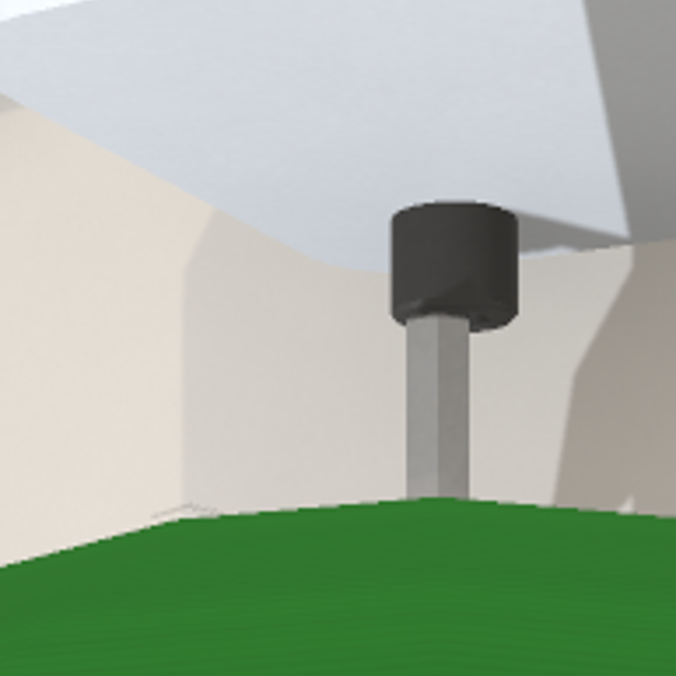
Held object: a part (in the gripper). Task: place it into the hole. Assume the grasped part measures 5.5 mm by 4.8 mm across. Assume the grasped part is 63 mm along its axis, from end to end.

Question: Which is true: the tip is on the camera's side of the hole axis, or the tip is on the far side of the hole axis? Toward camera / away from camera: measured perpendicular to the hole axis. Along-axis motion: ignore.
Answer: Camera's side
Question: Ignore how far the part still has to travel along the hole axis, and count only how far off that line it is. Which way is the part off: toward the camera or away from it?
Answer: Toward the camera, 4 mm.
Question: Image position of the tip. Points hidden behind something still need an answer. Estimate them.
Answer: [437, 321]
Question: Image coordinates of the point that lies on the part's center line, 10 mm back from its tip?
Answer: [437, 453]
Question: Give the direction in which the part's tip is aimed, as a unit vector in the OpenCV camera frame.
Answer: [0.00, -1.00, 0.04]
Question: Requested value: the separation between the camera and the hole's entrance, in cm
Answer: 14.1 cm
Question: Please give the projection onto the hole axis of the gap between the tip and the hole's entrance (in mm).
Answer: 1
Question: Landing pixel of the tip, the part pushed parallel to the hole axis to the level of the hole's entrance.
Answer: [437, 306]
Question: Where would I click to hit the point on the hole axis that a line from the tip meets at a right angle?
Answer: [454, 333]
